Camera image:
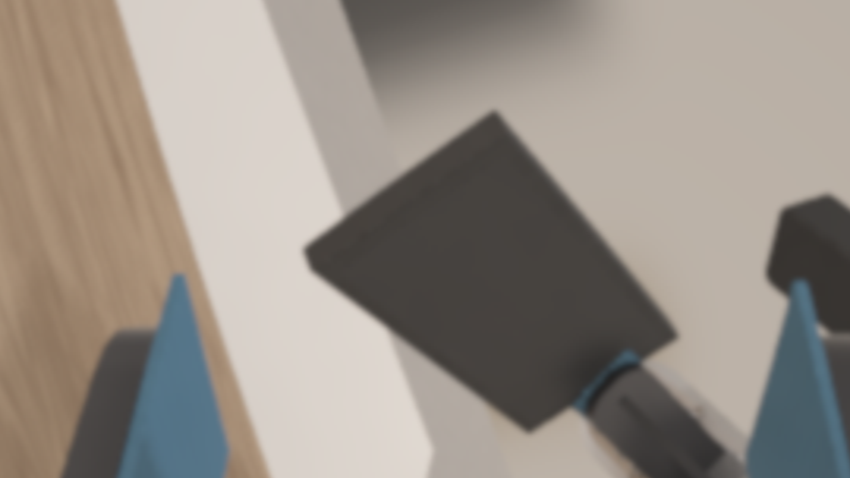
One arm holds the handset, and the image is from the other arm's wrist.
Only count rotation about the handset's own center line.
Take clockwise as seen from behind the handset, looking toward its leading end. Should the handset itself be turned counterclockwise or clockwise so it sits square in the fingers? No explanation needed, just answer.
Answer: Clockwise
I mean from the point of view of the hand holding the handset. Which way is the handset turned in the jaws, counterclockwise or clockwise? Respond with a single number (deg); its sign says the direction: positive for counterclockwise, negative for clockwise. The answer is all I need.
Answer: 16
